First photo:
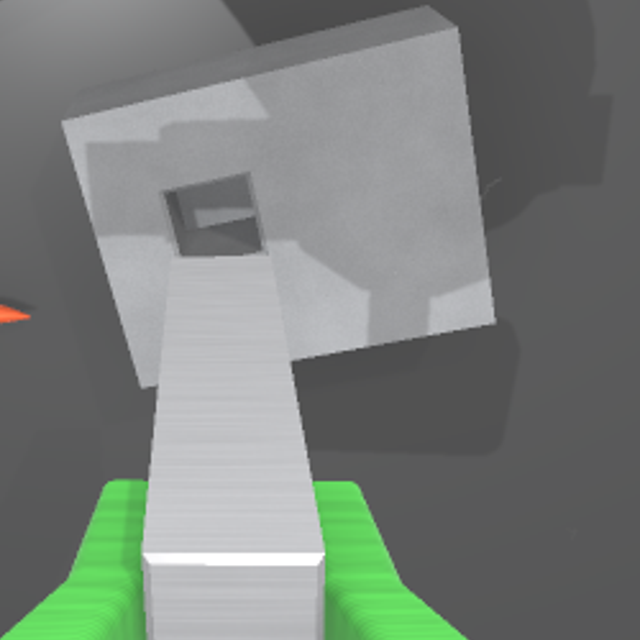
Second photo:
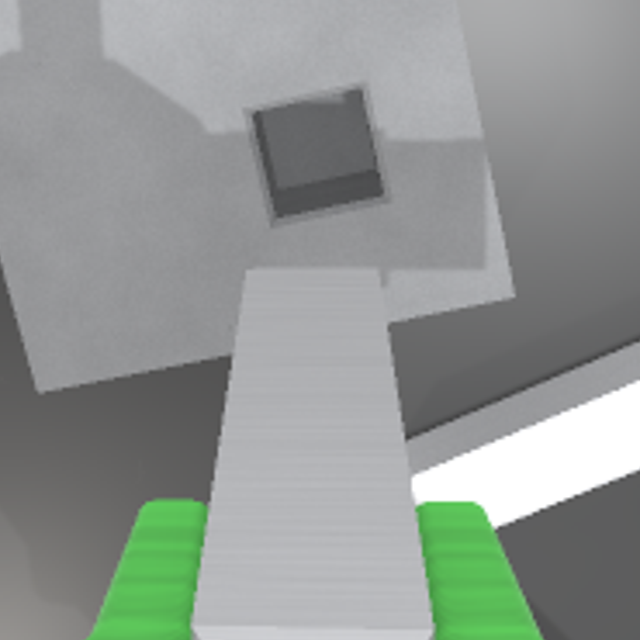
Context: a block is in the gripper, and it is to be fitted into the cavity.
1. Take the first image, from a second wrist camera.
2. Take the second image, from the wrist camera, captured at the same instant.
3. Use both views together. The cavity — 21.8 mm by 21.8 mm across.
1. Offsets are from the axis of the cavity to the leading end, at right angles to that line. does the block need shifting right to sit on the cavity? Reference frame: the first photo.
no
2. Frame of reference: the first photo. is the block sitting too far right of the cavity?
yes
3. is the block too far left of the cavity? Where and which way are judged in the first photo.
no
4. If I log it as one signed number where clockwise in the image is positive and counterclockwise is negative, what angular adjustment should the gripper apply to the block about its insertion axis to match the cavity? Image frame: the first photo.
-11°
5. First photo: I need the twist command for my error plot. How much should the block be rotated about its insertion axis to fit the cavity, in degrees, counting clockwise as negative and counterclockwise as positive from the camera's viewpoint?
11°
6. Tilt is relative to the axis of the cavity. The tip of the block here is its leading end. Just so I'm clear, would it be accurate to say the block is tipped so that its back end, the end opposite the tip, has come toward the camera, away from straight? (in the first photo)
Yes
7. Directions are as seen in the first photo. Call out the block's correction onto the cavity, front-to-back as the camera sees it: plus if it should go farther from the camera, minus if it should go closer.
+11.8 mm
